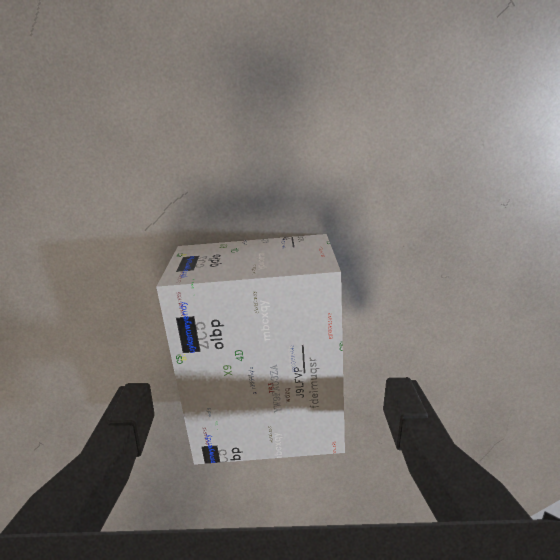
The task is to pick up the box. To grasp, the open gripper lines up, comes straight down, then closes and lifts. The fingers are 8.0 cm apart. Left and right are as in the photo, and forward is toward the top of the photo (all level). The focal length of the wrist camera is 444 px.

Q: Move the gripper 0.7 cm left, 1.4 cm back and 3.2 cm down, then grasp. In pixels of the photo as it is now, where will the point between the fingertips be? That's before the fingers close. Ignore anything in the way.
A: (252, 374)

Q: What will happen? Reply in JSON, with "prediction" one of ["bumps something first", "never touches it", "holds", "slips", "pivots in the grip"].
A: {"prediction": "holds"}

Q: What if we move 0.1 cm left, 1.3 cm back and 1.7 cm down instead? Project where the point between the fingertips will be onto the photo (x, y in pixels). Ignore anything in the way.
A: (266, 395)

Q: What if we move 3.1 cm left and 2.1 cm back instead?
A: (184, 444)

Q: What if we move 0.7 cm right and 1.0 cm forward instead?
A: (289, 372)

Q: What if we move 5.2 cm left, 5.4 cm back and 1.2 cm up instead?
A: (129, 538)
